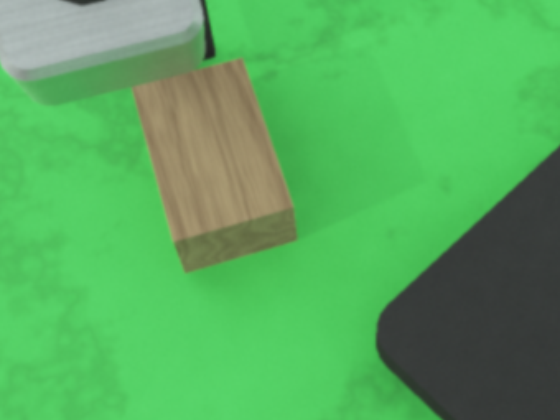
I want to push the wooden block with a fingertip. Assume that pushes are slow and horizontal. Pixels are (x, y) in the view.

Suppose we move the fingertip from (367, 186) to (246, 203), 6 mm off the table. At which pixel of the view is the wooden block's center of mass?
(214, 163)

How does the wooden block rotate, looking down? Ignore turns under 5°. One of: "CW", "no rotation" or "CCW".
CW
